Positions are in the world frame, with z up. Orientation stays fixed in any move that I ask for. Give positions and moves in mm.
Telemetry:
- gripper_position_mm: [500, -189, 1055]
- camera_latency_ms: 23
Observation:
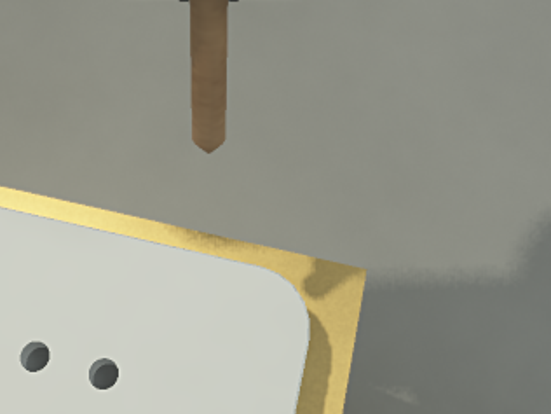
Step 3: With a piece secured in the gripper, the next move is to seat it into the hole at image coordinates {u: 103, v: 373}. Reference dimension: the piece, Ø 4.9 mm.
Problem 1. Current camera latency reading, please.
23 ms
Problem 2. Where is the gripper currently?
[500, -189, 1055]
